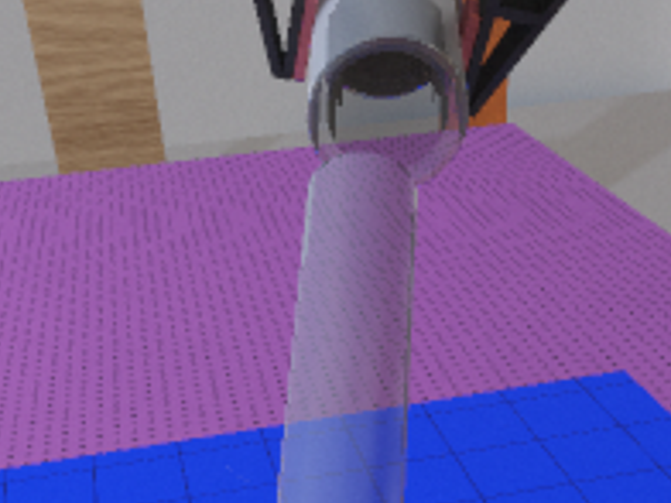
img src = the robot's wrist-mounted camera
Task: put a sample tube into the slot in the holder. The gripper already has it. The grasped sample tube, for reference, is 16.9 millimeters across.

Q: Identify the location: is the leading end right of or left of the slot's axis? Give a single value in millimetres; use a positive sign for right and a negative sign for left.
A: -4
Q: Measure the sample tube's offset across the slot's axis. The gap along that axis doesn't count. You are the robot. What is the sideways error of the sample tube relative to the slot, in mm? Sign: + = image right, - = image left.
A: -4 mm
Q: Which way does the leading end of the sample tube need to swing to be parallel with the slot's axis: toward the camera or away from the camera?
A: away
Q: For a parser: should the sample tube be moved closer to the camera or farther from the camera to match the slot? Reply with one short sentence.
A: It should be moved closer to the camera.
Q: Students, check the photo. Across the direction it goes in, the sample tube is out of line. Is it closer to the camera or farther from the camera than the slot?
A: Farther
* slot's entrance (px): [387, 119]
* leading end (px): [362, 190]
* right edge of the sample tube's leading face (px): [411, 191]
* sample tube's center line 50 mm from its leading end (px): [343, 467]
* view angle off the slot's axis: 26°
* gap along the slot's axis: 12 mm
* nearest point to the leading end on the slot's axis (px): [389, 157]
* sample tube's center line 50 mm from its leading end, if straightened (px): [363, 402]
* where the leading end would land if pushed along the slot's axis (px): [362, 152]
